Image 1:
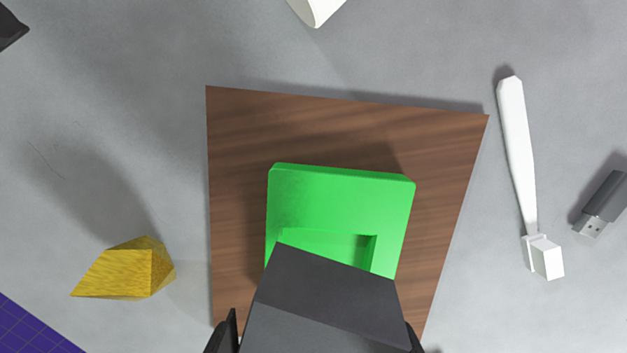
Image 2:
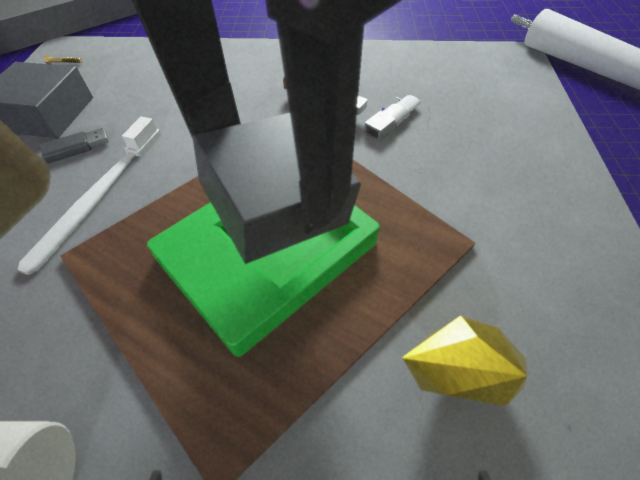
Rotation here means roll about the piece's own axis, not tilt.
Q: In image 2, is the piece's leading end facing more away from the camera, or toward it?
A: away

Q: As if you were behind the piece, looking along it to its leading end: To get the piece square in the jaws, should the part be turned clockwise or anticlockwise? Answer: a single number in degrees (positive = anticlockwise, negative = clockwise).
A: 17

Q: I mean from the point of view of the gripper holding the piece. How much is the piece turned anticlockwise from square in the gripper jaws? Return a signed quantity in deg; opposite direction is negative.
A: -17

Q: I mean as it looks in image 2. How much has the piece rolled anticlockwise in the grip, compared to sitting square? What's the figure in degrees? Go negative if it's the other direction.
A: -17
